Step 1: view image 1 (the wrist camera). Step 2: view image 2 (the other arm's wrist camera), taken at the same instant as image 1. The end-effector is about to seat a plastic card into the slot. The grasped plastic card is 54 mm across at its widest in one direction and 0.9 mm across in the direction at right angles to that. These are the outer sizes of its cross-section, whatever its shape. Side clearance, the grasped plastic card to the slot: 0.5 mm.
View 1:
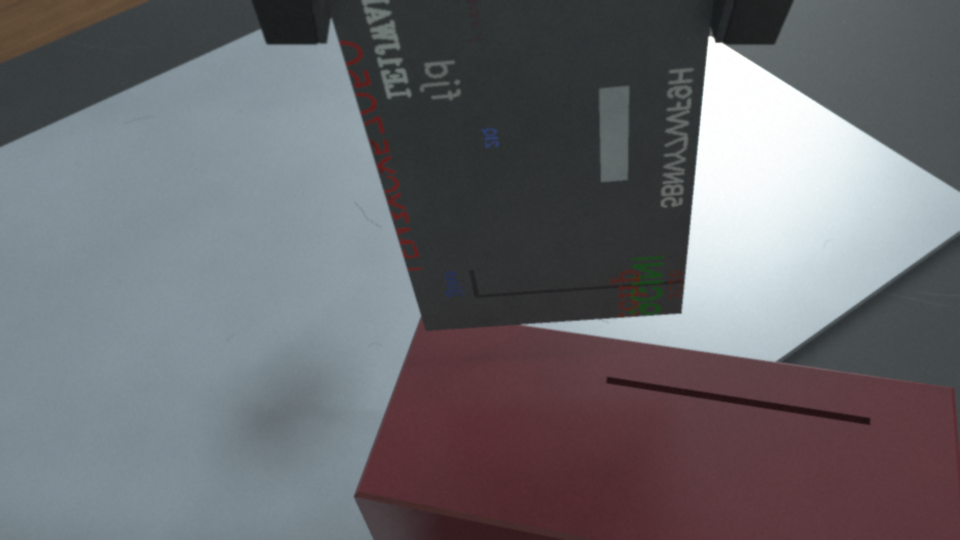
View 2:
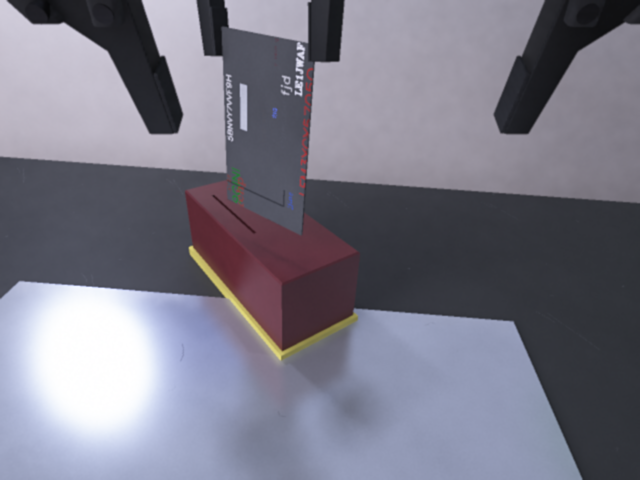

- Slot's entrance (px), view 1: (733, 400)
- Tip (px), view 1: (551, 321)
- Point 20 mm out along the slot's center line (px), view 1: (744, 345)
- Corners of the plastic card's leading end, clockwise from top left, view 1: (432, 327), (674, 311), (674, 314), (432, 331)
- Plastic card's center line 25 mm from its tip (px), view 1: (544, 247)
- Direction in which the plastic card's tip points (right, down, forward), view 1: [0.12, 0.60, 0.79]
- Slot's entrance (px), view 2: (232, 212)
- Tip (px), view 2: (262, 216)
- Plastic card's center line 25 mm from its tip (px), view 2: (263, 171)
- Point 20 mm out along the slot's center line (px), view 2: (230, 182)
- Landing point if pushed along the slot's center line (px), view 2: (263, 243)
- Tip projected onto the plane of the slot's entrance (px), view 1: (555, 366)

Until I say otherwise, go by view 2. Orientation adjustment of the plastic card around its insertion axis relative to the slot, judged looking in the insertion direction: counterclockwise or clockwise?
clockwise

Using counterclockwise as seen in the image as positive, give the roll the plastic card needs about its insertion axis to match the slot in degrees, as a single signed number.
-15

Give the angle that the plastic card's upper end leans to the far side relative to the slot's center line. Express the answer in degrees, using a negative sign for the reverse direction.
1

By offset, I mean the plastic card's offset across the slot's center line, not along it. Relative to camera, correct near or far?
Far

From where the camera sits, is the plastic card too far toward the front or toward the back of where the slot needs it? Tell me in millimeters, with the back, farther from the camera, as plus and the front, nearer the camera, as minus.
-36 mm

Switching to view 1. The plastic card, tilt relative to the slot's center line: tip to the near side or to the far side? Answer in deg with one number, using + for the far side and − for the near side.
3

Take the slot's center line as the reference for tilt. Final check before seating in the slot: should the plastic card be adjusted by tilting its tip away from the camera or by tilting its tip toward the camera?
It should be adjusted by tilting its tip 3° toward the camera.
